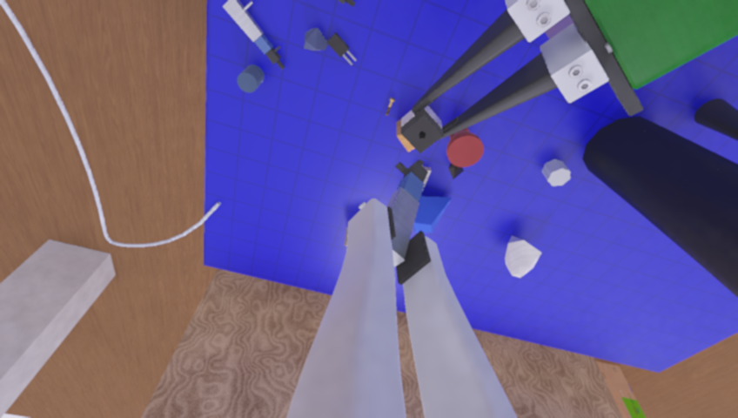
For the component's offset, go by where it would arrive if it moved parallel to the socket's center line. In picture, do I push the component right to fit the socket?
Yes

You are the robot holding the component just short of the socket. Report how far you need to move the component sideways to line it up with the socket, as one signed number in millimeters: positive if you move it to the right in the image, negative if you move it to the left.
+1.8 mm

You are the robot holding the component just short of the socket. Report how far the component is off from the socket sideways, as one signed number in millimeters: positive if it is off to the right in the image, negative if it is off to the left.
-1.8 mm

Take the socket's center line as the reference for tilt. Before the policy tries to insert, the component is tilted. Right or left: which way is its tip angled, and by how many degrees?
Right, 12 degrees

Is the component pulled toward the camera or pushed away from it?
pushed
